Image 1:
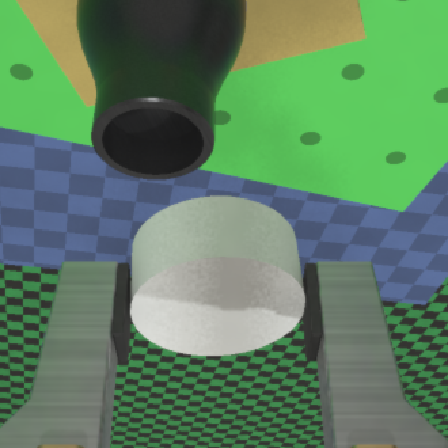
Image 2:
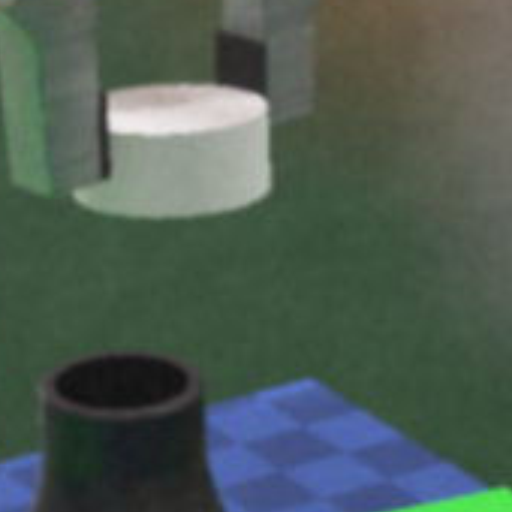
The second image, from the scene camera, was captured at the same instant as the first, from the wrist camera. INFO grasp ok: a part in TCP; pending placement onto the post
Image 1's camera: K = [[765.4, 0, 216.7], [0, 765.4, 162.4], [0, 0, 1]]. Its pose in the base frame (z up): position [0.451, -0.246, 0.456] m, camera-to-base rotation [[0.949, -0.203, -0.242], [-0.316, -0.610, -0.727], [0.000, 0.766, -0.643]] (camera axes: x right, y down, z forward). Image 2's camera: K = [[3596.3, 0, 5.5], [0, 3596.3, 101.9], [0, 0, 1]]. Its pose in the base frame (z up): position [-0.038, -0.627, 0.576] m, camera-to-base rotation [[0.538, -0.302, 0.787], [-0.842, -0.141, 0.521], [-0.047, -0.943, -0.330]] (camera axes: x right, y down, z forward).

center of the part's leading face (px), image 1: (214, 249)
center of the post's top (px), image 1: (153, 143)
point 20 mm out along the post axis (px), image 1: (147, 220)
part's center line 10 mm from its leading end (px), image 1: (217, 294)
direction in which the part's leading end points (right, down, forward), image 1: [-0.06, -0.71, 0.70]
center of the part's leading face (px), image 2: (171, 191)
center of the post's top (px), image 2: (121, 382)
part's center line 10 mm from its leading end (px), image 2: (169, 129)
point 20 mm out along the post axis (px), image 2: (116, 263)
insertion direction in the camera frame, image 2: [0.05, 0.94, 0.33]
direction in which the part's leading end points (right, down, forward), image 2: [0.05, 0.97, 0.24]
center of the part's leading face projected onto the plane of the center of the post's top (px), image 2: (177, 355)
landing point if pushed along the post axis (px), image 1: (214, 137)
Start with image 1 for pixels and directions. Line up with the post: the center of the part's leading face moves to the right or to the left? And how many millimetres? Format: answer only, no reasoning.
12.9 mm left
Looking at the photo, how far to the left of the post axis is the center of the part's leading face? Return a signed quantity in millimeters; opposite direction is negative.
-12.9
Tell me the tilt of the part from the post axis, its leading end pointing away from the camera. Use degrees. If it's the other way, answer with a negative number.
4
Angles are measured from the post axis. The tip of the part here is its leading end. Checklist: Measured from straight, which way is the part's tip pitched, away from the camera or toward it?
The tip is pitched 4° away from the camera.
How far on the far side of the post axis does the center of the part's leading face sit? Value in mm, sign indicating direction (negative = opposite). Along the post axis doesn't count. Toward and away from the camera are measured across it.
-2.3
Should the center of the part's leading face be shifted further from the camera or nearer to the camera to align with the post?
further
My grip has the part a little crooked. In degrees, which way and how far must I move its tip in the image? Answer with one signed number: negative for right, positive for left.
-3°
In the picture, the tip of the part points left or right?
left
